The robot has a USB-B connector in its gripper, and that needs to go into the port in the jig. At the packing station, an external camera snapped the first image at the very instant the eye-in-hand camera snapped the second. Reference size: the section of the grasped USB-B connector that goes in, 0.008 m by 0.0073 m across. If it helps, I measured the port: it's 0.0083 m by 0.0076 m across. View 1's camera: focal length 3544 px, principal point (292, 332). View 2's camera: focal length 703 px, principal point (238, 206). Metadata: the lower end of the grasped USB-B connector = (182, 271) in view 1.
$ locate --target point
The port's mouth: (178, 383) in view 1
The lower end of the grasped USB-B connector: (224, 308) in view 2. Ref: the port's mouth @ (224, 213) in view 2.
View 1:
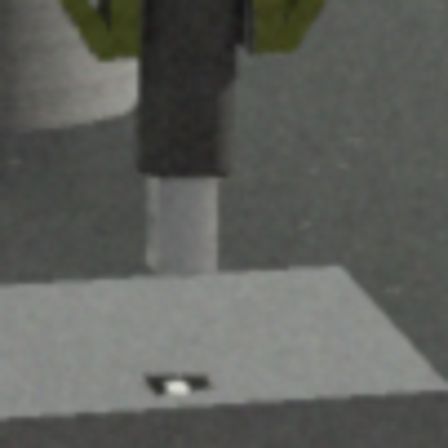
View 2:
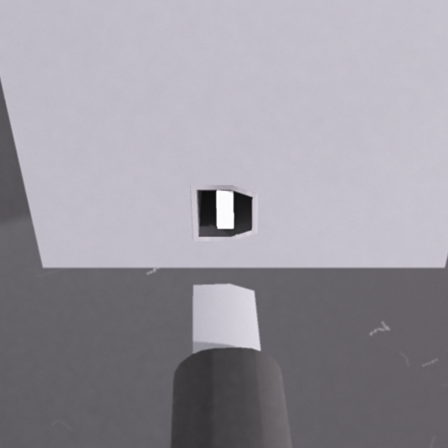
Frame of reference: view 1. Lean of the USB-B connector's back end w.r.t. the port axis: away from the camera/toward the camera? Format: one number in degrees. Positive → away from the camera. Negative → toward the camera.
5
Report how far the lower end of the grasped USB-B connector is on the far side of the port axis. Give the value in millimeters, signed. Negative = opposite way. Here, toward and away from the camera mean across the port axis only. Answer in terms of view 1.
-3.1
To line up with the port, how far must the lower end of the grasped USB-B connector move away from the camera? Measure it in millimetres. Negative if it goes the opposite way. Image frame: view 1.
3.1
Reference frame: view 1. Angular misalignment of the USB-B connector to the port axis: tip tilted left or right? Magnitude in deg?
2° left
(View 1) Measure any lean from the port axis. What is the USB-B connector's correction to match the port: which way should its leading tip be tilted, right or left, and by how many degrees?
Right, 2 degrees
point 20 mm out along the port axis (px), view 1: (176, 225)
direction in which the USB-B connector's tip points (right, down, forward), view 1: [-0.03, 0.98, 0.17]
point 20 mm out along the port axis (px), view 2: (222, 320)
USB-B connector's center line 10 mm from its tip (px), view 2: (227, 367)
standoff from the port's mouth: 15.0 mm
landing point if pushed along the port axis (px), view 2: (225, 231)
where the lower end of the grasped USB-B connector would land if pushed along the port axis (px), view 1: (184, 390)
